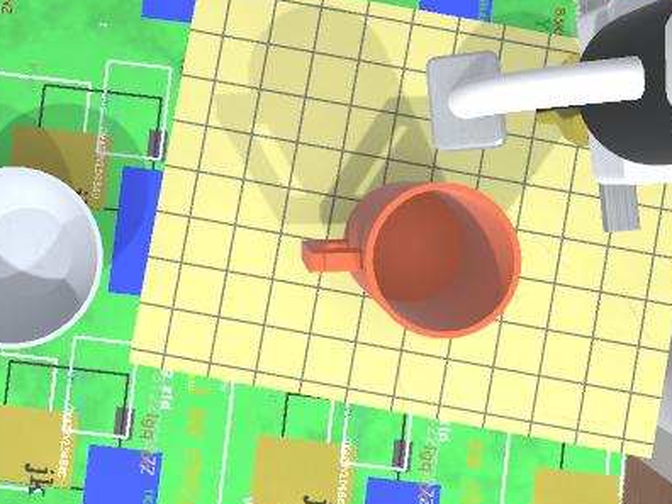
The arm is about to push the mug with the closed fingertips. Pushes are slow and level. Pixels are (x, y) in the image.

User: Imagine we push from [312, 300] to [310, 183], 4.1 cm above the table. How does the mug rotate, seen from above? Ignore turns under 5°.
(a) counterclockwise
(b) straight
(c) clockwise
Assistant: c
